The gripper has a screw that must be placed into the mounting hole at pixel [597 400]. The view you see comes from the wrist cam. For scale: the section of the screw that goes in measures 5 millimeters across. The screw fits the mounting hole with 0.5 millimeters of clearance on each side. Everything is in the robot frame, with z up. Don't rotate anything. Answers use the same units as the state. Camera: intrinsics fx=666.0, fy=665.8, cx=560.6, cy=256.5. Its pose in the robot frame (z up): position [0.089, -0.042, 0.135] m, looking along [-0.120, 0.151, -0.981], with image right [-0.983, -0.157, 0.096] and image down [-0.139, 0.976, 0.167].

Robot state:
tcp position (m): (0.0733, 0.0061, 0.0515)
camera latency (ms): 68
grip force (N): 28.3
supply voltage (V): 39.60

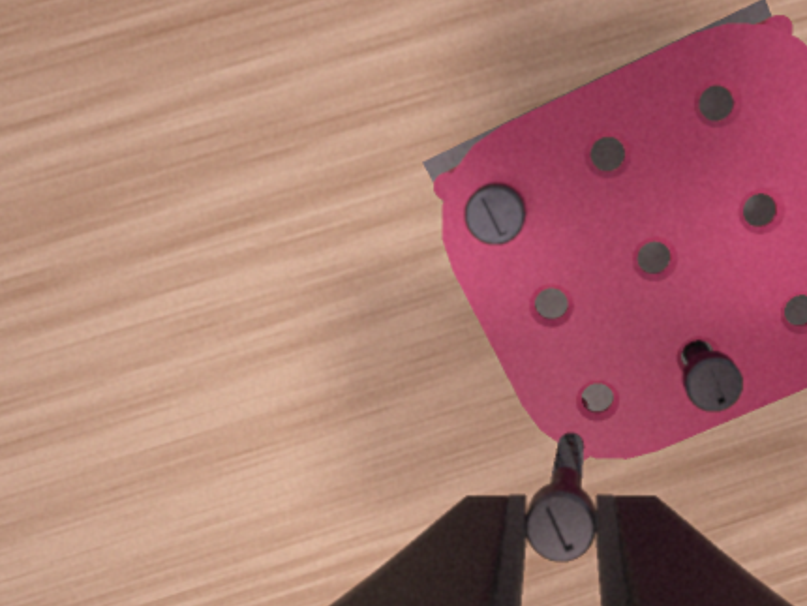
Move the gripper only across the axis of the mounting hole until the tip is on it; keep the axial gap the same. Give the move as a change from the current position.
(-0.0037, -0.0080, 0.0008)
